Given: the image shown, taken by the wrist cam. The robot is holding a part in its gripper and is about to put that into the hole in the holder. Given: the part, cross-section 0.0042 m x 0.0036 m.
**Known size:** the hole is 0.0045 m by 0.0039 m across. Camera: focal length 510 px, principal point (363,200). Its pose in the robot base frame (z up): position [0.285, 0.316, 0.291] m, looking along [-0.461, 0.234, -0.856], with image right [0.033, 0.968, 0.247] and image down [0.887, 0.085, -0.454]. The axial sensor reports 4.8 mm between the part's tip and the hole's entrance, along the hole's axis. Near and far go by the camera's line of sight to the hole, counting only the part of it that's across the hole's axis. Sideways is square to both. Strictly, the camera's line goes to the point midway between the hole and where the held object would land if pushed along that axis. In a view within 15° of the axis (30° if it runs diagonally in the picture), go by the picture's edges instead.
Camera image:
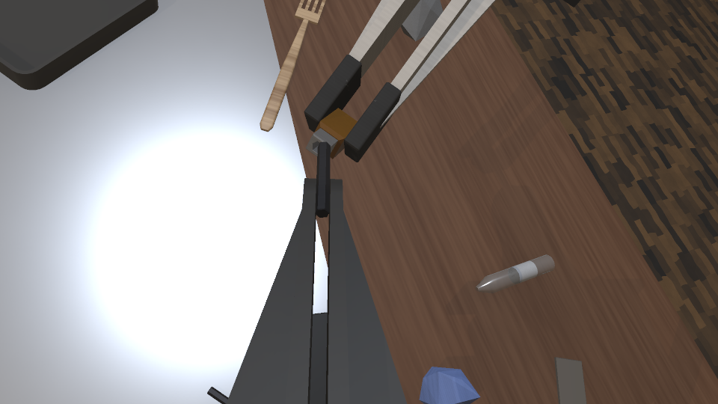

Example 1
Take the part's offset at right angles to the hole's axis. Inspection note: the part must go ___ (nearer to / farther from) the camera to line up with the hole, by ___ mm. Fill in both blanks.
Farther from, 5.5 mm
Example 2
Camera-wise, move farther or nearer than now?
Farther
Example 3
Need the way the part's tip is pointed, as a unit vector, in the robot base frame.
[-0.94, 0.07, -0.32]
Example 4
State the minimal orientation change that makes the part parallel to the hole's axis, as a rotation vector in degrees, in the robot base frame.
[8, -9, -25]
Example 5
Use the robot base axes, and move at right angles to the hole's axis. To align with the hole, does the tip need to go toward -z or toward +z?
-z
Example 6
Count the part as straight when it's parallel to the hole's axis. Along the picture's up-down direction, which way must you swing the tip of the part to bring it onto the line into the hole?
Downward
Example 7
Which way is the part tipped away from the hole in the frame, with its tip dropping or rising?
rising
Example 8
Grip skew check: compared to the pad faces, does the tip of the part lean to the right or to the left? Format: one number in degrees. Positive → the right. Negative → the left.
0.0
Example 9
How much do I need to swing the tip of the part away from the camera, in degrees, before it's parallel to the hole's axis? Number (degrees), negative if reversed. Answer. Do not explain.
-6.4
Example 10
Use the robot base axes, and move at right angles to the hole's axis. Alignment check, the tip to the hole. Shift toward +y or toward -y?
-y
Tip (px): (324,145)
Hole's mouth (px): (317,147)
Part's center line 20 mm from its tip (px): (323,187)
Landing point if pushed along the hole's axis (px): (330,140)
